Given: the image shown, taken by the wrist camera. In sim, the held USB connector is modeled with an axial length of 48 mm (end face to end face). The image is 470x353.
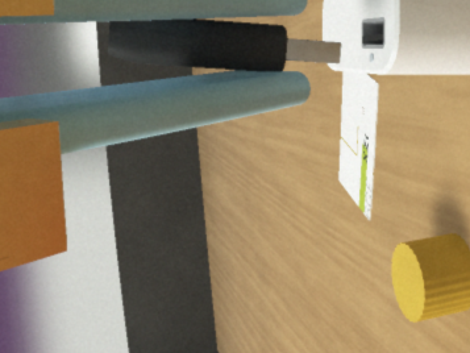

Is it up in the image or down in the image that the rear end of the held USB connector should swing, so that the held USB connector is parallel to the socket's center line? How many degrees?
3 deg down

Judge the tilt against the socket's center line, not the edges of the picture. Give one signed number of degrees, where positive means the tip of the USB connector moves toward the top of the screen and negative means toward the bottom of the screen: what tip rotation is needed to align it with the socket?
3

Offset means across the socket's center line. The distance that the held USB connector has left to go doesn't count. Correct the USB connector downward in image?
No

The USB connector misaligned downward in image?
Yes

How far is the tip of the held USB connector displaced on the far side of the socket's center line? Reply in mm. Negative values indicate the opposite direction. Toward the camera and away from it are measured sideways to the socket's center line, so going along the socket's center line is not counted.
-0.7

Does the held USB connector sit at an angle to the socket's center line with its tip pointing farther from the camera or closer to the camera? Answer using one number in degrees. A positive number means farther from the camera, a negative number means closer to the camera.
-3

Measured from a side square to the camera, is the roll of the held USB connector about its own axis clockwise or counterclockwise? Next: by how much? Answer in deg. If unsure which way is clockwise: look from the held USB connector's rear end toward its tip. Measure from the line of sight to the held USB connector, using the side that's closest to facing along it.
1 deg clockwise
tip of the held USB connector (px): (333, 52)
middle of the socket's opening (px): (372, 33)
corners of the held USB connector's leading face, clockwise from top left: (326, 41), (342, 42), (340, 63), (325, 61)
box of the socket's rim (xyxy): [362, 20, 384, 45]
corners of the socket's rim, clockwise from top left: (362, 22), (384, 20), (383, 44), (362, 45)
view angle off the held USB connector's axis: 74 deg
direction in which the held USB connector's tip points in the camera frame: [0.98, 0.07, 0.16]
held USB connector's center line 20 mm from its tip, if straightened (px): (242, 50)
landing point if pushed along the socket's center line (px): (373, 52)
